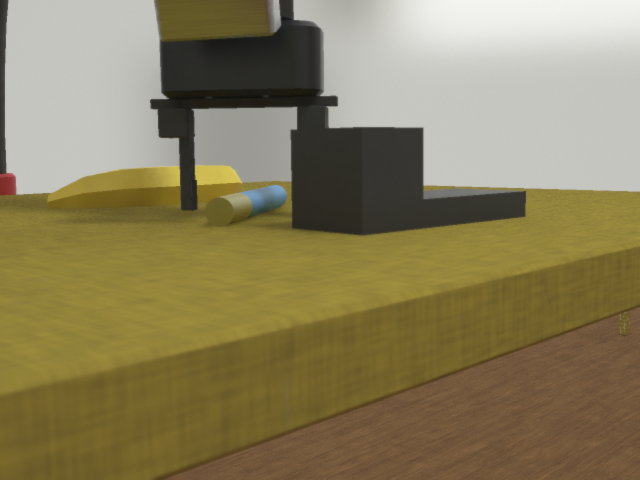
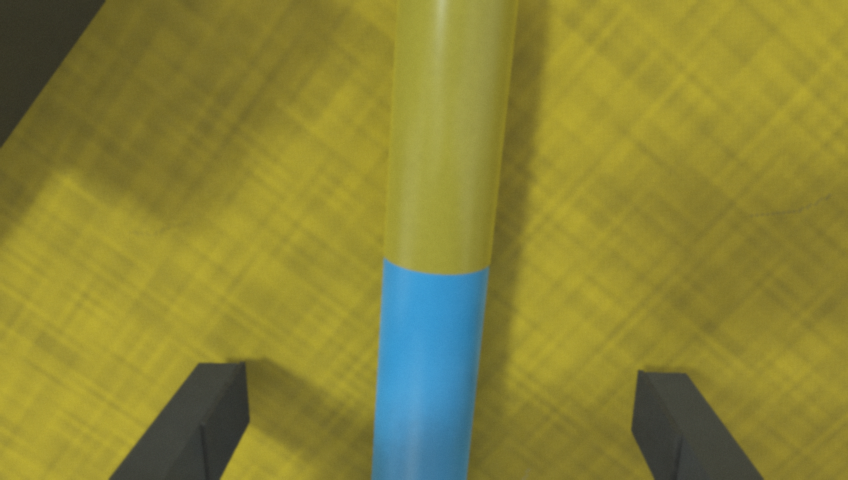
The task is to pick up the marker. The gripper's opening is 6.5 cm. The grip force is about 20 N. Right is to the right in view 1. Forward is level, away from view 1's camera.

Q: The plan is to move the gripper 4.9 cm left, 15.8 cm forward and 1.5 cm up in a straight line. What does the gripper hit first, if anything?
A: The marker
